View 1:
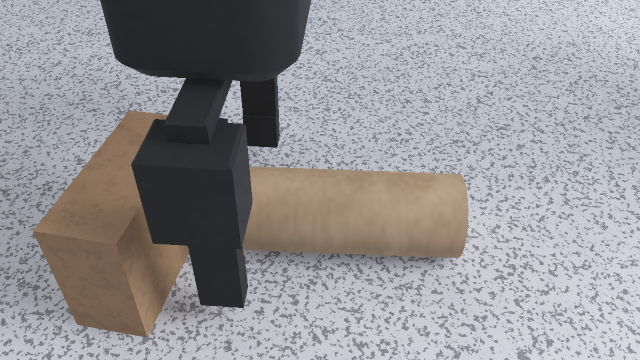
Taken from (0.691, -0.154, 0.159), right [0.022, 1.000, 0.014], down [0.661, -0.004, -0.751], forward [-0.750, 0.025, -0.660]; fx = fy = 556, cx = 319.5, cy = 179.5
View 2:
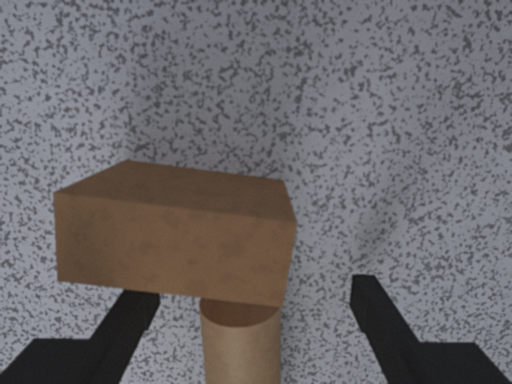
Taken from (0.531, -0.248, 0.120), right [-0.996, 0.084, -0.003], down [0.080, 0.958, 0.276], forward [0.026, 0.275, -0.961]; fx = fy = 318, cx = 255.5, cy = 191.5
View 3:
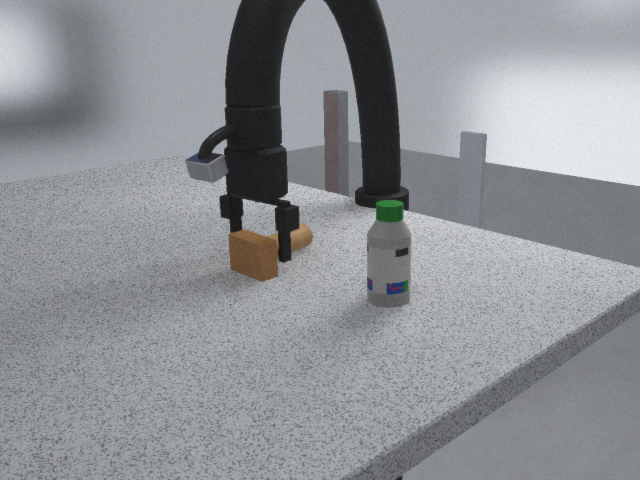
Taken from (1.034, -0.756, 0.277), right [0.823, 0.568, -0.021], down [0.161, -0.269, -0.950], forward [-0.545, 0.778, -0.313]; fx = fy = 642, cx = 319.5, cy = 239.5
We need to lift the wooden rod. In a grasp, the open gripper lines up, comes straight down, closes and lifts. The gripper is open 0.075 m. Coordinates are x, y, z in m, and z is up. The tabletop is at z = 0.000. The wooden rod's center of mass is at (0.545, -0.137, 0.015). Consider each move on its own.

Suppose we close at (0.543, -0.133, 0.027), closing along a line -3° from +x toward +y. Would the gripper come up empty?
Yes.

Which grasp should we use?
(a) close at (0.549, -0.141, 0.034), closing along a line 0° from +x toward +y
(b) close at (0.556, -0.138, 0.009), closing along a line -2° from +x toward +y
(b)

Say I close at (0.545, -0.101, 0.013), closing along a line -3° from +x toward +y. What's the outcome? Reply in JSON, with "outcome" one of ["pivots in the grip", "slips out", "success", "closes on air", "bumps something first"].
{"outcome": "success"}

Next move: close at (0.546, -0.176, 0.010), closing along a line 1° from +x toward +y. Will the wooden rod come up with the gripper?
Yes.

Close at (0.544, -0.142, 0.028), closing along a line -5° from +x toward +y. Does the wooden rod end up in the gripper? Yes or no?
No
